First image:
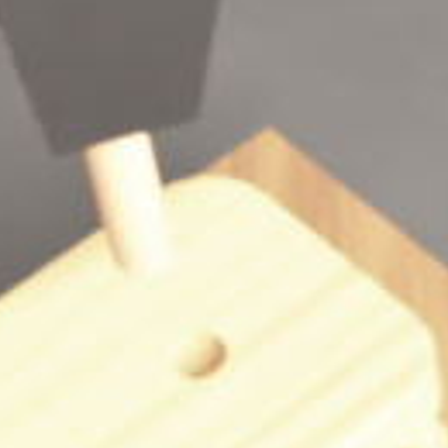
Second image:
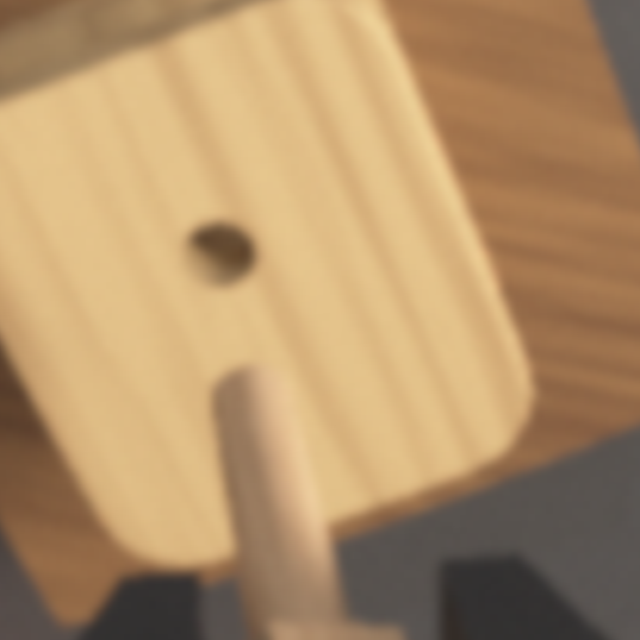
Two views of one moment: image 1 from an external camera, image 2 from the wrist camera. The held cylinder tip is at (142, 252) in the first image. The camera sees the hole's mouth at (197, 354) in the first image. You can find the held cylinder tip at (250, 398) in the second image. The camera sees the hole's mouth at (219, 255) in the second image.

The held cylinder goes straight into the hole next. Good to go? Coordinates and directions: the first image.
Not yet. Swing the held cylinder's rear end 5 deg farther from the camera, pivoting on its leading end. Move the held cylinder 2.8 mm right and 2.8 mm farther from the camera. Then push it straight in.

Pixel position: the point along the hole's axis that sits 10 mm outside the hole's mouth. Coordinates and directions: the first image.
(181, 298)

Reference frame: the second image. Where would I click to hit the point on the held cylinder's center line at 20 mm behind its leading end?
(278, 532)

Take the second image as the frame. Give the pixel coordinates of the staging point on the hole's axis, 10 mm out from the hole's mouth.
(219, 303)

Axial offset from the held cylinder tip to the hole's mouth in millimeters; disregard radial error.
21.8 mm

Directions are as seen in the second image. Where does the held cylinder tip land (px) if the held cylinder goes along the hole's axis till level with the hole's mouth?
(245, 283)

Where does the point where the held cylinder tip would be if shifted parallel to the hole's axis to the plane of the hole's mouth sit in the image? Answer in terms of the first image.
(178, 378)
